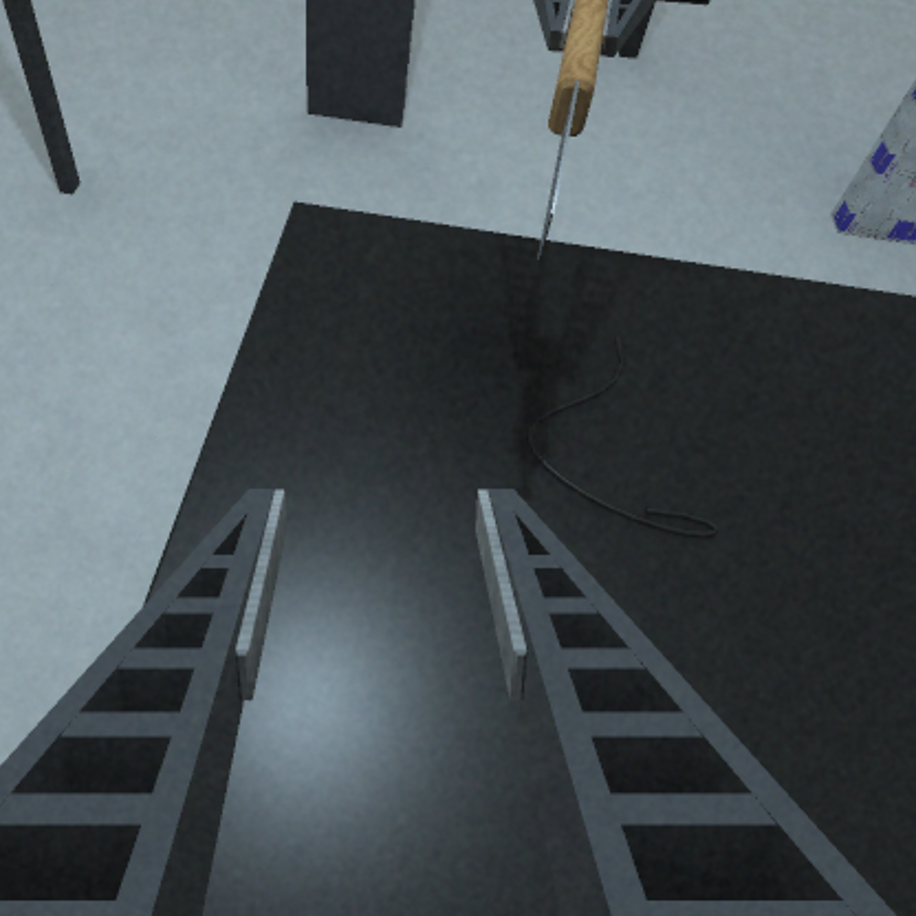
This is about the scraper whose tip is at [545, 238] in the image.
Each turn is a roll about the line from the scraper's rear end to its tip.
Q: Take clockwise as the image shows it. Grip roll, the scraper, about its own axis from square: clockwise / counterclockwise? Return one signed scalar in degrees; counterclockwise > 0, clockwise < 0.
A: -4
